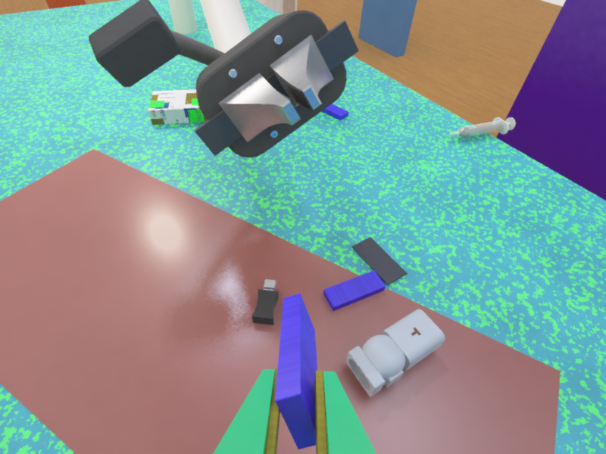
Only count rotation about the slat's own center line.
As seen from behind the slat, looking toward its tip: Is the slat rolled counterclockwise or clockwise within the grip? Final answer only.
counterclockwise
